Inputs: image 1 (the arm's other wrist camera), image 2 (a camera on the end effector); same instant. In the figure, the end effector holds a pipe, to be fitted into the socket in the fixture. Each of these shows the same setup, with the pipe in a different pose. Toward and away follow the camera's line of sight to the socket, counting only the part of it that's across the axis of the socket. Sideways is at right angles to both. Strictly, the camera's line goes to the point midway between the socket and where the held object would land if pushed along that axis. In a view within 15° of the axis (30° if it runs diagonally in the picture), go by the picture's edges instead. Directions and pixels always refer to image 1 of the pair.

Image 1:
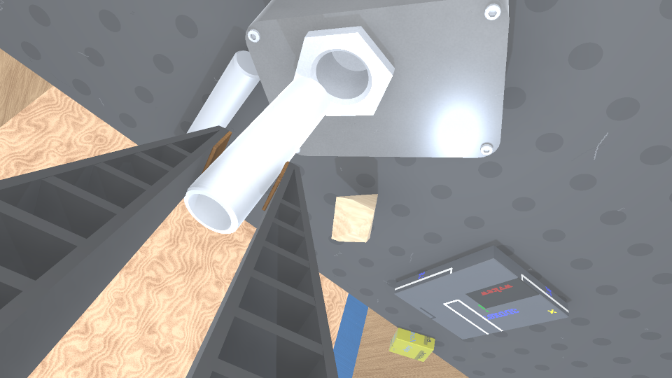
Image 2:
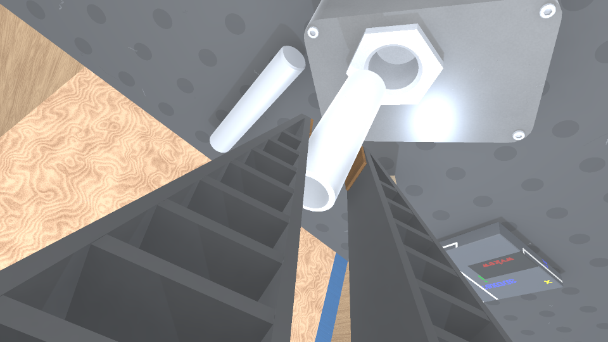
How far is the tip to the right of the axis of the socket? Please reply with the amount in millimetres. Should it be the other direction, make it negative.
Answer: -8.0

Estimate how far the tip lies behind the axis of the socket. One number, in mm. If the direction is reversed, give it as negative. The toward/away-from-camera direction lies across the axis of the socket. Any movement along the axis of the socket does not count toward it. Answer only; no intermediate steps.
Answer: +7.1

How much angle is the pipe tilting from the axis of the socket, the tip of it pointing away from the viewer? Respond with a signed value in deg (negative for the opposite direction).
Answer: 0
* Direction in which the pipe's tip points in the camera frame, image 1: [0.38, -0.64, 0.67]
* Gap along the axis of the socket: 12.2 mm

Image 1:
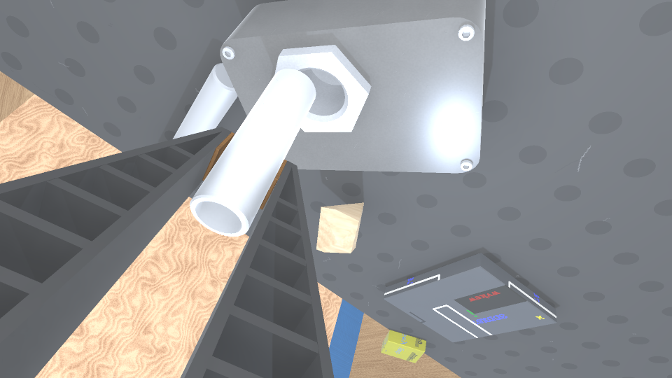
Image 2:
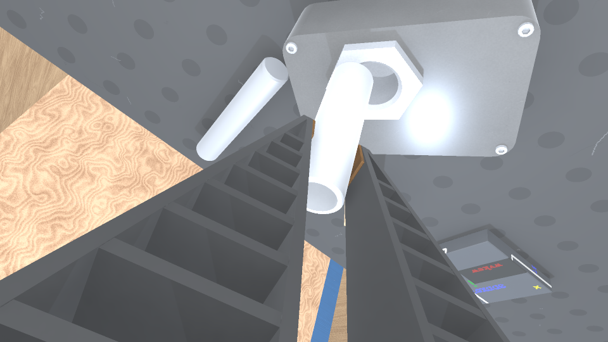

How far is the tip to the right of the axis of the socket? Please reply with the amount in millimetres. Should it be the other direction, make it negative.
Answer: -9.5

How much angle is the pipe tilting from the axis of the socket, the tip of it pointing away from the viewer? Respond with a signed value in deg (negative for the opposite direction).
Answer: +1
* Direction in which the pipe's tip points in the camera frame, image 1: [0.26, -0.71, 0.65]
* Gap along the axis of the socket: 1.9 mm

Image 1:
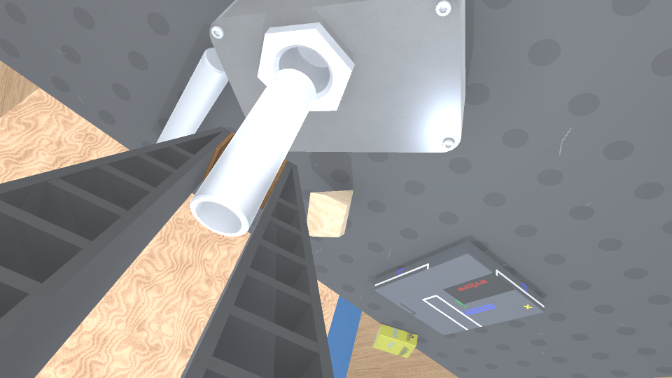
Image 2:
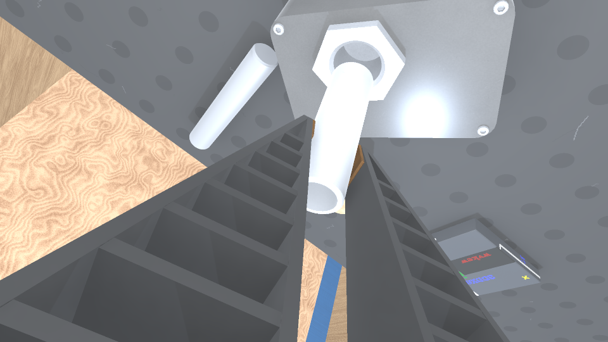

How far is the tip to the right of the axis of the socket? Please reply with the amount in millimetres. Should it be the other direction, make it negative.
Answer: 0.0

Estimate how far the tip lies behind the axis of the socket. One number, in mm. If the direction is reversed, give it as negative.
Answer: 0.0

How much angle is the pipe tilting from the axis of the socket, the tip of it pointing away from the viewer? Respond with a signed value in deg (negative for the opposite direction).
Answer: 0
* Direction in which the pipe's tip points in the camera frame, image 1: [0.26, -0.71, 0.65]
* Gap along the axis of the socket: 11.4 mm

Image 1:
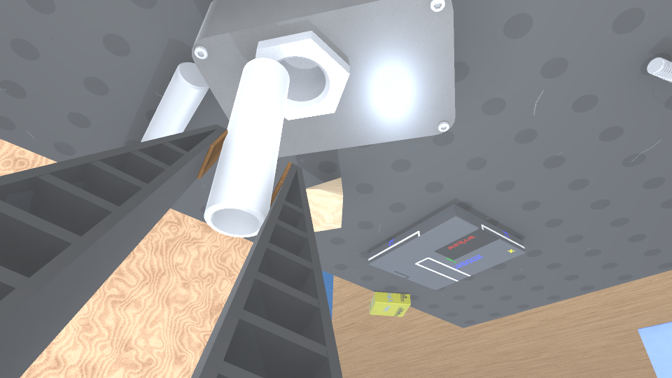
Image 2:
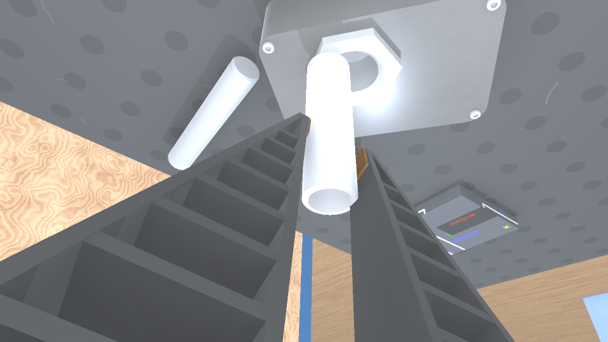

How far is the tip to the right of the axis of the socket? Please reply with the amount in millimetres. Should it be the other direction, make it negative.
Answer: -13.0

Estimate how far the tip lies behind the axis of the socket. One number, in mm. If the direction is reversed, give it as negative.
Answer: -2.8

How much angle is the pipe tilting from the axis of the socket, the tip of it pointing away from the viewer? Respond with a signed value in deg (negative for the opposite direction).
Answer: 0
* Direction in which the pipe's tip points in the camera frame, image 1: [0.03, -0.79, 0.61]
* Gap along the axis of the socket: 4.2 mm

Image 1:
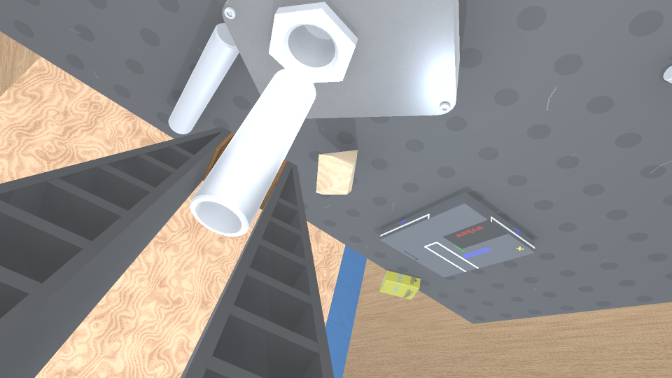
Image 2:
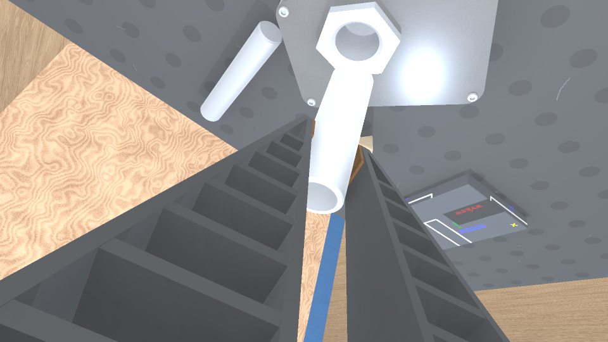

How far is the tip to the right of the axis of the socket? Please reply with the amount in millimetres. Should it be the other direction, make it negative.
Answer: +0.2

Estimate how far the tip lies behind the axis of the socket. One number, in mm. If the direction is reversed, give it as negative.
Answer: -6.0

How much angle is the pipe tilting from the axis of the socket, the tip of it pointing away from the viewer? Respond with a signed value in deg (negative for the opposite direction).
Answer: +5
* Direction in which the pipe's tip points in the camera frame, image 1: [0.26, -0.71, 0.65]
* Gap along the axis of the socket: 33.7 mm

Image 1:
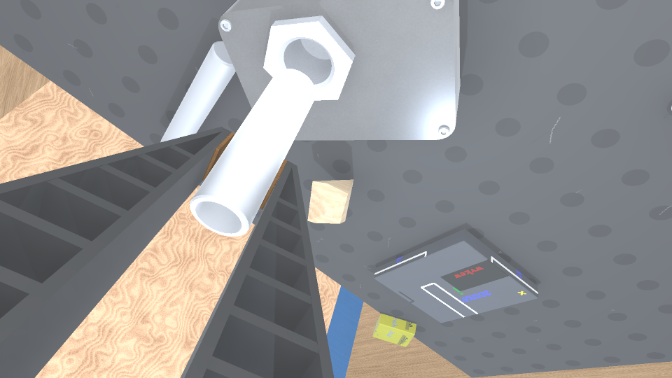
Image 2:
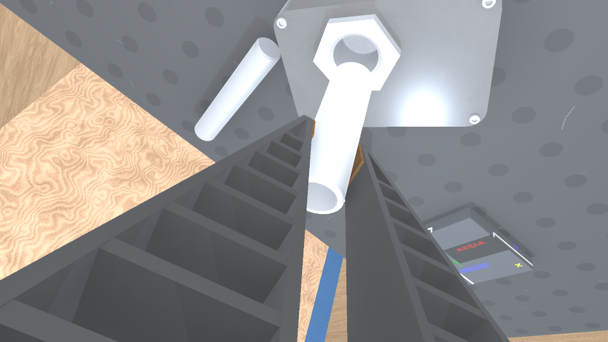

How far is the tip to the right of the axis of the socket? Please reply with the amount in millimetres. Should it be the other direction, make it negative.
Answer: +0.7

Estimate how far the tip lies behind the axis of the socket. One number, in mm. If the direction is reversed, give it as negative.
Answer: -4.0

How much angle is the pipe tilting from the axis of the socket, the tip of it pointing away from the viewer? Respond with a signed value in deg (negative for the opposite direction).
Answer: 0
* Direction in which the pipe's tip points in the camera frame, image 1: [0.26, -0.71, 0.65]
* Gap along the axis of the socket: 23.7 mm
